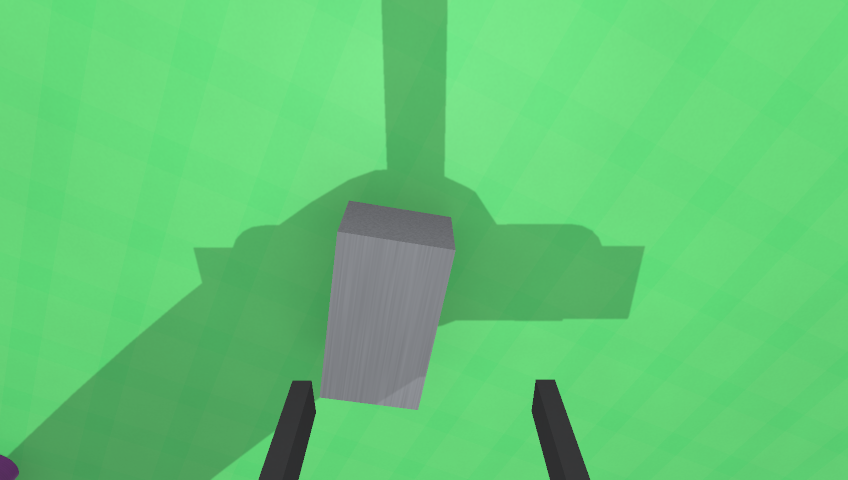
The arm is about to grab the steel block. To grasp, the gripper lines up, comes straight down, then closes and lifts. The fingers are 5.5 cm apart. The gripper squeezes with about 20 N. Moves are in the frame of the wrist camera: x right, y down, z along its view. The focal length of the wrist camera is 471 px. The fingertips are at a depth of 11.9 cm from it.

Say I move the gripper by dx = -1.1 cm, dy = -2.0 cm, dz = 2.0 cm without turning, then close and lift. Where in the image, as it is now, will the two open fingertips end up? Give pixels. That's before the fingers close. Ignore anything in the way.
(291, 304) and (478, 303)

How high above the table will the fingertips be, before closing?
0.9 cm

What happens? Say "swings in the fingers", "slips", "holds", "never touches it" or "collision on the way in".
holds

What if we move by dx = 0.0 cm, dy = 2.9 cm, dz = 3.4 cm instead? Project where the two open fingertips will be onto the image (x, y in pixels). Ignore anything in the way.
(339, 448) and (508, 447)

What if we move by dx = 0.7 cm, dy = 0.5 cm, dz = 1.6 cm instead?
(353, 390) and (544, 389)

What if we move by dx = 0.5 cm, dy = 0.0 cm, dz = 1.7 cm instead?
(346, 374) and (537, 373)
